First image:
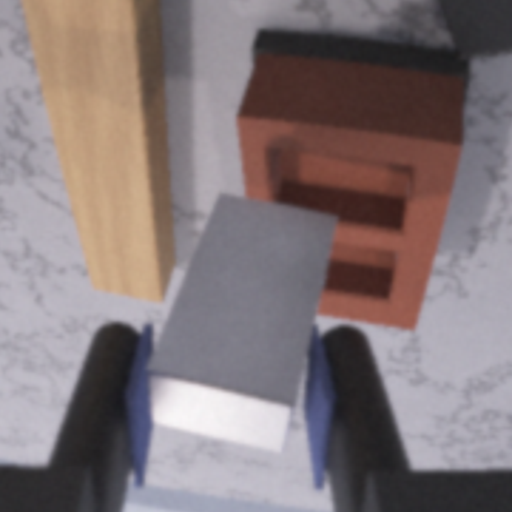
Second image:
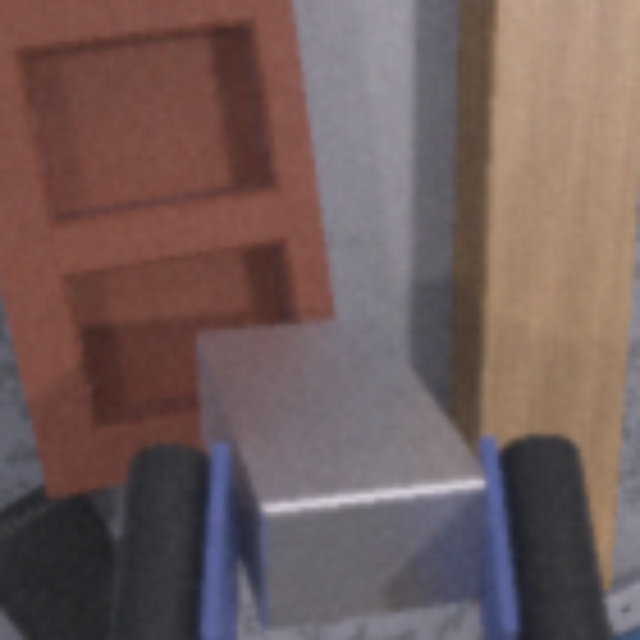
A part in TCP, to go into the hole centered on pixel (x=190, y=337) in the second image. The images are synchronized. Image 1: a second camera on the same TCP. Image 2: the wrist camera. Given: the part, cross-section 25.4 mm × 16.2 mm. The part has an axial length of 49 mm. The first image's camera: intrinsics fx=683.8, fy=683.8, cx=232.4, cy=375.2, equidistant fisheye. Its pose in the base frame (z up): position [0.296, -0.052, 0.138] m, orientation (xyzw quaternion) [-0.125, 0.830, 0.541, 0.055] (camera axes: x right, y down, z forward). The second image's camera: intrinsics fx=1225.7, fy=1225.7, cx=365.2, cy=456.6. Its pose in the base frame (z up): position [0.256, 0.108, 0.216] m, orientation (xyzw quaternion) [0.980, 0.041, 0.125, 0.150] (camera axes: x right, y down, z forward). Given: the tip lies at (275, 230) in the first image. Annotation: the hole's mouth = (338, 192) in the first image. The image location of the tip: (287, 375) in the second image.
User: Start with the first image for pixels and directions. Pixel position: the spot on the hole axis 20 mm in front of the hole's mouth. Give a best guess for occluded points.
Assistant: (325, 260)
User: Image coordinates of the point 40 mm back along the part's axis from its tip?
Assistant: (229, 375)
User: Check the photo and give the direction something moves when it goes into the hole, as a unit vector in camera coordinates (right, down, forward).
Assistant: [0.23, -0.88, 0.41]
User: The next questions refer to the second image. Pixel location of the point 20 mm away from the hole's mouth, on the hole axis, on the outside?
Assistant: (204, 368)
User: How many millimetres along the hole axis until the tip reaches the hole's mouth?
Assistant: 16.7 mm
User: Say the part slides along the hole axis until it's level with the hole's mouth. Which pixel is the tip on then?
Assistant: (268, 349)
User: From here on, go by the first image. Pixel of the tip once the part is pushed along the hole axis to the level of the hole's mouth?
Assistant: (289, 175)
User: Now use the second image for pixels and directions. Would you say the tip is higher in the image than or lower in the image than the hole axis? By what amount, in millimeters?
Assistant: lower, 2.6 mm
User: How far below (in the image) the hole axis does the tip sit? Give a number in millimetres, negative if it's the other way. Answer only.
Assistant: 2.6
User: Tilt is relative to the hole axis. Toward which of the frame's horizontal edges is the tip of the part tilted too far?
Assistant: Toward the top edge
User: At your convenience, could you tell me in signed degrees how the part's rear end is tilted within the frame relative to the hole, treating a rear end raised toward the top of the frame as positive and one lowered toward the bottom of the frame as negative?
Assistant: -10°
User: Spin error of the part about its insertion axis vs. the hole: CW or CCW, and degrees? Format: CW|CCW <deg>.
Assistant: CW 6
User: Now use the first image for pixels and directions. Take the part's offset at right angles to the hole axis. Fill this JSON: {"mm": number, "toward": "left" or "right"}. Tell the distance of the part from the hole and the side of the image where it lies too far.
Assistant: {"mm": 12.1, "toward": "left"}
